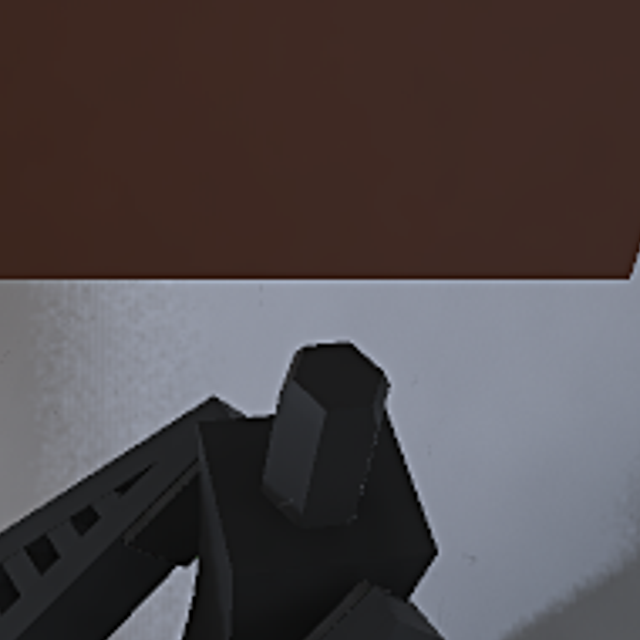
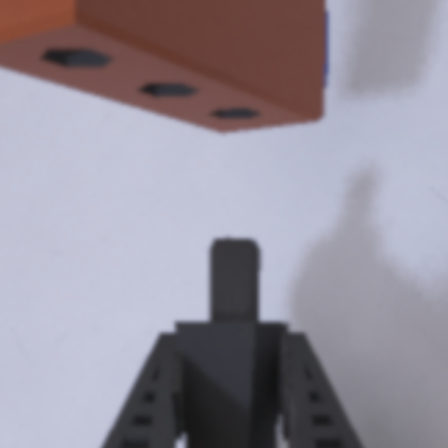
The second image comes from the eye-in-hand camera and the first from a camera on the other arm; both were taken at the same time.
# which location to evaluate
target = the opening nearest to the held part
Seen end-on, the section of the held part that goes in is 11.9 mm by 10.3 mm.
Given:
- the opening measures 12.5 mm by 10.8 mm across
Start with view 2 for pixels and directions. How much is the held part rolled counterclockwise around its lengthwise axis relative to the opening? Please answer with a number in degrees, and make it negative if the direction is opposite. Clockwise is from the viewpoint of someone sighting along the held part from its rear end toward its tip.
-9
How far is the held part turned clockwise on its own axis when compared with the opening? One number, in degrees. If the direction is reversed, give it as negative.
9
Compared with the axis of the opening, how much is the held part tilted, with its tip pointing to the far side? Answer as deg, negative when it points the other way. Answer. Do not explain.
3
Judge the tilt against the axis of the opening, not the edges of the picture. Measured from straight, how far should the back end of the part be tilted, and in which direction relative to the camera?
3°, away from the camera
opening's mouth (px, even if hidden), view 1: (368, 181)
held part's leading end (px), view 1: (338, 375)
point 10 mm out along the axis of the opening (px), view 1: (356, 258)
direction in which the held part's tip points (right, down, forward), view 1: [0.05, -0.79, -0.61]
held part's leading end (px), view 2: (235, 239)
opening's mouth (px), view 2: (235, 114)
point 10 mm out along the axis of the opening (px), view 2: (235, 160)
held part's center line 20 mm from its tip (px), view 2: (234, 327)
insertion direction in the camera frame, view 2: [0.00, -0.99, -0.12]
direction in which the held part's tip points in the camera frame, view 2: [0.01, -1.00, -0.07]
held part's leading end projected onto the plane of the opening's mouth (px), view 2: (235, 114)
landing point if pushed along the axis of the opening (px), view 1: (368, 181)
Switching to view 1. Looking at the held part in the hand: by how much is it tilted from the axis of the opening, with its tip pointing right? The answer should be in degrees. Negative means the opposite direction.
3
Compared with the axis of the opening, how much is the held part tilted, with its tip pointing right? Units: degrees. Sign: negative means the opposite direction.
3
